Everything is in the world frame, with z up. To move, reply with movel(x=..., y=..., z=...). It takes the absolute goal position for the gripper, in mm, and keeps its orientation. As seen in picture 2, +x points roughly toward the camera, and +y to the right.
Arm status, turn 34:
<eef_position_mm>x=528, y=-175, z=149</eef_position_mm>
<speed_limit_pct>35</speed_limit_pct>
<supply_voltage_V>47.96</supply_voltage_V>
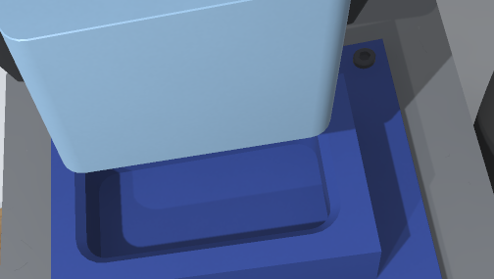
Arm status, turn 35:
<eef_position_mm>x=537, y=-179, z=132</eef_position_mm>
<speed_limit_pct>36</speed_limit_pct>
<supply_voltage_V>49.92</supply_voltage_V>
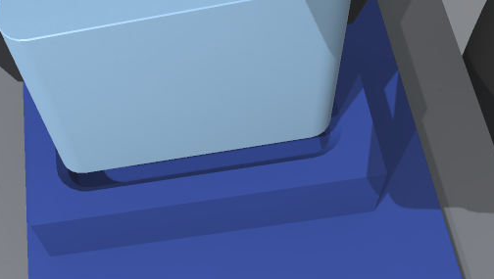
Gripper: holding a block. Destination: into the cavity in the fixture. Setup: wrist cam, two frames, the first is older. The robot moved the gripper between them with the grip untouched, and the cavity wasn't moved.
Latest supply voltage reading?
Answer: 49.92 V
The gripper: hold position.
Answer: movel(x=537, y=-179, z=132)
